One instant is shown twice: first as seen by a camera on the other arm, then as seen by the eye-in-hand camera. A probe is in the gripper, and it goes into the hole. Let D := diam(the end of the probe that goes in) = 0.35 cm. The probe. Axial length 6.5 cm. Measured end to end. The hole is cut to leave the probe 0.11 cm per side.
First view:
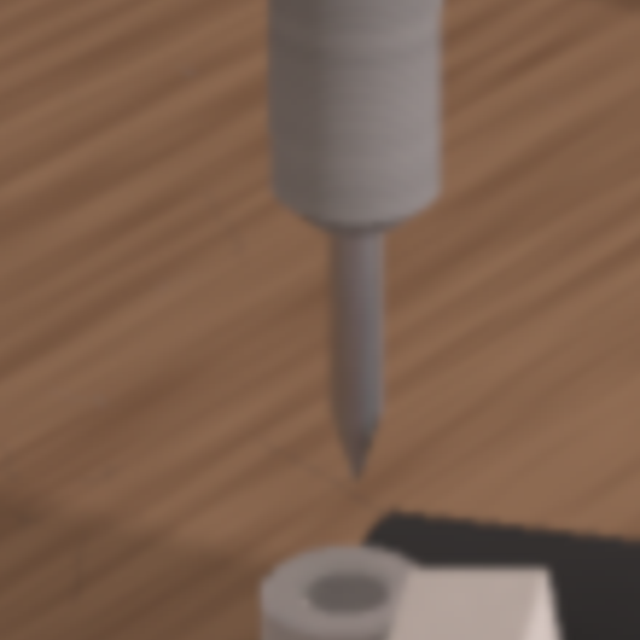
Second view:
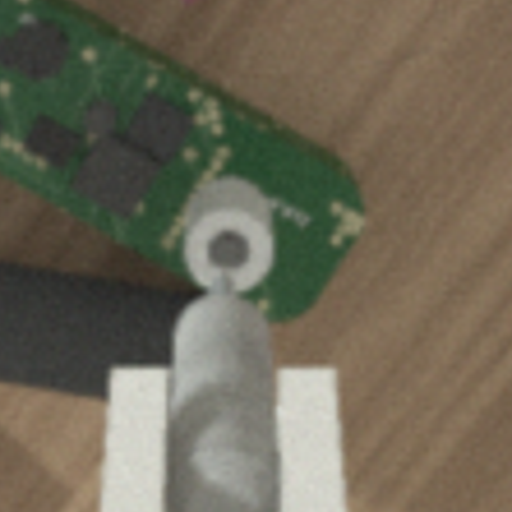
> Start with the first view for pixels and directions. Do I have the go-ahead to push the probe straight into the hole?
Yes. It's lined up and straight, so guide it straight in.
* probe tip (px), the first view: (356, 478)
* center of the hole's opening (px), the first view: (346, 587)
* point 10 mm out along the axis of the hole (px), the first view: (345, 461)
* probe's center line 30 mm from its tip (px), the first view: (354, 77)
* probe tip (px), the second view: (223, 274)
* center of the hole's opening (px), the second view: (228, 251)
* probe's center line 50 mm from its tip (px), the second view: (223, 440)
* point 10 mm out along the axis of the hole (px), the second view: (229, 277)
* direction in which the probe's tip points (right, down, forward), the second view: [0.00, -0.34, 0.94]
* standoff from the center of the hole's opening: 9 mm
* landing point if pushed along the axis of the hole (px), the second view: (223, 252)
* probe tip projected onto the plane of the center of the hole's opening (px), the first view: (357, 586)
